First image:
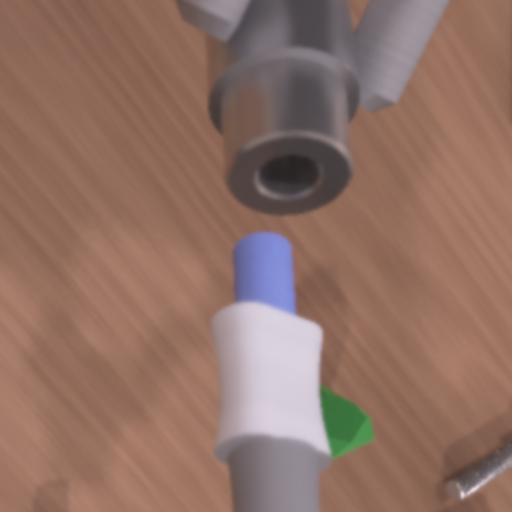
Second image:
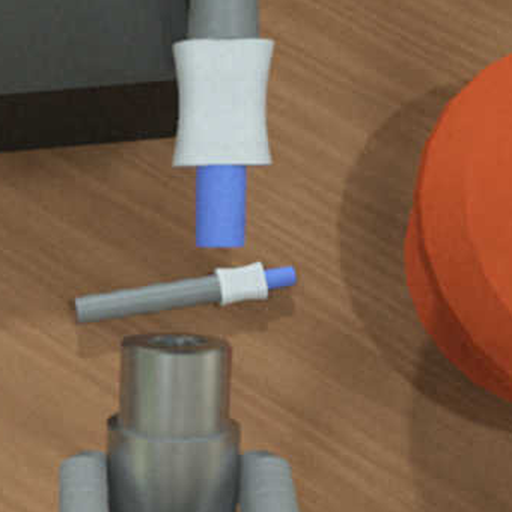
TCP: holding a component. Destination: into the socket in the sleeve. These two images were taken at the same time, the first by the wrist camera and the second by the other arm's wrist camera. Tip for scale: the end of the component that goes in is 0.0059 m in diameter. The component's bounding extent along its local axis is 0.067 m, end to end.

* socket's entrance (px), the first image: [289, 177]
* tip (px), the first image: [261, 248]
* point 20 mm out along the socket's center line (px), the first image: [300, 334]
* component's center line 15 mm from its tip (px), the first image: [268, 378]
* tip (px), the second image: [219, 246]
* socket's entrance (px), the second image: [175, 341]
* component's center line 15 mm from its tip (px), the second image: [221, 118]
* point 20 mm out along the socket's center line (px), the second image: [181, 176]
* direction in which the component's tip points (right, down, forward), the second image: [0.01, 0.99, 0.16]
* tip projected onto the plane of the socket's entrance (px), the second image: [215, 342]
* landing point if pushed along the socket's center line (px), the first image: [256, 157]
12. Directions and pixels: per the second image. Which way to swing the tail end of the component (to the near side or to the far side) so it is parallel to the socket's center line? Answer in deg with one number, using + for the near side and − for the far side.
1
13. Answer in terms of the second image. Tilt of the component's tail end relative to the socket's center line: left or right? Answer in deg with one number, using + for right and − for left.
-1
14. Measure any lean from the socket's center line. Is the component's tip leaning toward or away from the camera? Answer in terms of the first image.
It's leaning toward the camera.
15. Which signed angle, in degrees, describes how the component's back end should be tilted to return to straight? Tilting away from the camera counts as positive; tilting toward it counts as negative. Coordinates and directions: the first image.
-2°
